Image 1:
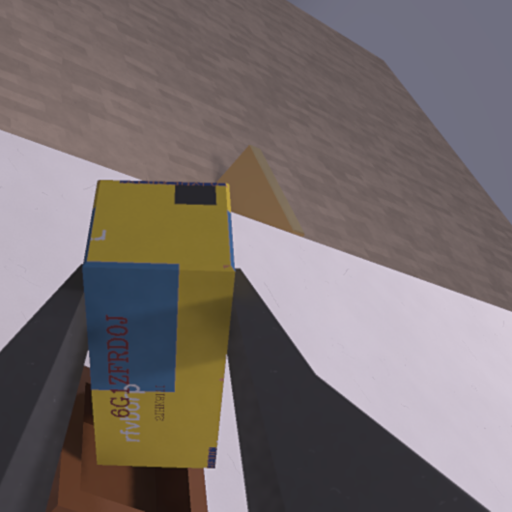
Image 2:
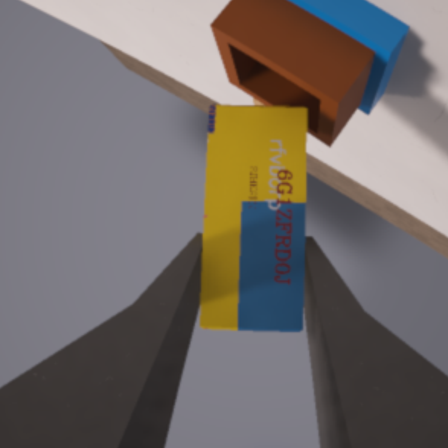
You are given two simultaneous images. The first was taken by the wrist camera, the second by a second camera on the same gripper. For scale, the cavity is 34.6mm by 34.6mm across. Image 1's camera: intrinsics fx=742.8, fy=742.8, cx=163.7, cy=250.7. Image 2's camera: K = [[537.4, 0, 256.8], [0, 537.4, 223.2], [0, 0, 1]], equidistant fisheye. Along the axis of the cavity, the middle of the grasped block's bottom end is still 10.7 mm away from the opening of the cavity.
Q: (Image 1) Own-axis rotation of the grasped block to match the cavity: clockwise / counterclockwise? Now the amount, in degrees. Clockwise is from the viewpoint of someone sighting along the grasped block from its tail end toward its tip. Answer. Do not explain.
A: counterclockwise, 4.1°
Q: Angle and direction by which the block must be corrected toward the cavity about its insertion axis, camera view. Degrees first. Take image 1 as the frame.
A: 4.1° counterclockwise
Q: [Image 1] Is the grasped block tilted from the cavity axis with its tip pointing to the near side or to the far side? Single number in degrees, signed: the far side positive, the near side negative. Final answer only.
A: 22.4
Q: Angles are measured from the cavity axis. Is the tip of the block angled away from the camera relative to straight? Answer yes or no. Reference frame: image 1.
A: yes
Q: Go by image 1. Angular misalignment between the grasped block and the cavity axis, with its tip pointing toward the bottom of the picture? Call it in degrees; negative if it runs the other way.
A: 26.0
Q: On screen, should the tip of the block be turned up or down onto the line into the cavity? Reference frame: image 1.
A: up
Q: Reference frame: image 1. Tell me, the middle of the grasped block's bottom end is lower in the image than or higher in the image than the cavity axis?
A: higher
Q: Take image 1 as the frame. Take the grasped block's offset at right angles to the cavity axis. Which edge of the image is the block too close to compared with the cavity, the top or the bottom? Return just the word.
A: top
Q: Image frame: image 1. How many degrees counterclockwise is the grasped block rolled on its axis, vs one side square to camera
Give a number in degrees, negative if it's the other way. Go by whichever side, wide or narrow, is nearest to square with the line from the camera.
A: -1.3
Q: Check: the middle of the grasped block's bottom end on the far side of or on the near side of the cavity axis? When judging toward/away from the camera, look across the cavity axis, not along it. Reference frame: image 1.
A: far side
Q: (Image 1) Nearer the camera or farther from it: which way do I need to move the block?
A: Nearer the camera.
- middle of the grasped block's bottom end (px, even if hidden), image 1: (158, 420)
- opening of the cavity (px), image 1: (137, 452)
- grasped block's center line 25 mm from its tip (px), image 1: (159, 358)
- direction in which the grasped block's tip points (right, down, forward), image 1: [-0.01, 0.77, 0.64]
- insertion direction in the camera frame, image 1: [-0.57, 0.64, 0.51]
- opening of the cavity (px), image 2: (275, 91)
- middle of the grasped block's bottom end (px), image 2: (258, 119)
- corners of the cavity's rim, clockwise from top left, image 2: (227, 42), (320, 99), (317, 134), (239, 84)
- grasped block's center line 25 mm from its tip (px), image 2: (256, 192)
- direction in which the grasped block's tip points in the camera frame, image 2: [0.03, -0.99, 0.13]
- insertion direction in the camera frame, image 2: [0.58, -0.81, 0.07]
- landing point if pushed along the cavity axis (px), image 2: (276, 95)
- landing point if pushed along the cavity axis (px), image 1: (136, 440)
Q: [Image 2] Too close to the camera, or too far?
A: Too far.
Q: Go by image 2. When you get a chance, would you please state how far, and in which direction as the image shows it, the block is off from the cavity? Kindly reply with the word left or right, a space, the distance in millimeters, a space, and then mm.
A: right 1.2 mm
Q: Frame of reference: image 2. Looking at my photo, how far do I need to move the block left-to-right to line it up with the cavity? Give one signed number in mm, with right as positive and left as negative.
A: -1.2 mm
